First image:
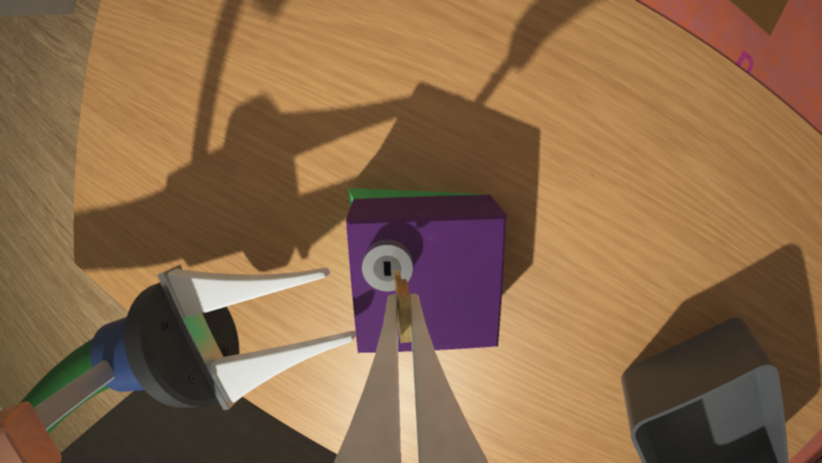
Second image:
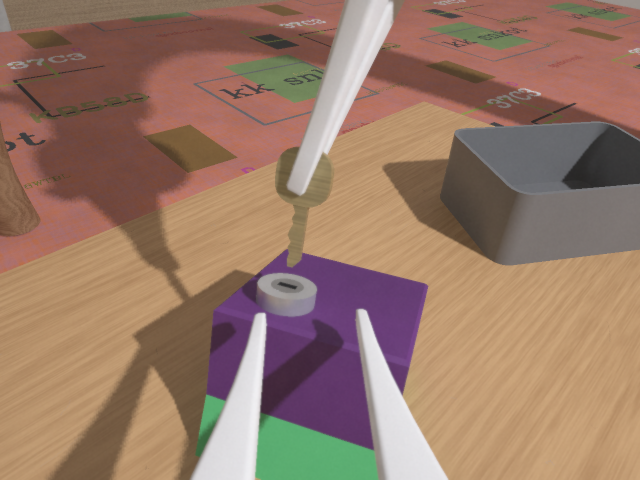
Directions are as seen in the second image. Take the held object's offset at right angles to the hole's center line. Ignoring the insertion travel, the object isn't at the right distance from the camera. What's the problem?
It's too far from the camera.
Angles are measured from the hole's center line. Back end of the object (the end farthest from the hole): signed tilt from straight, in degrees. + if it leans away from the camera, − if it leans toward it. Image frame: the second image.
4°
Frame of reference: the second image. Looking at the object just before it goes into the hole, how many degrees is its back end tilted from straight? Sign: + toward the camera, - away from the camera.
-4°
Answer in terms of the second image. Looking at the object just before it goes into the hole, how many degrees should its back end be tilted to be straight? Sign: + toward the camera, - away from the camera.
+4°
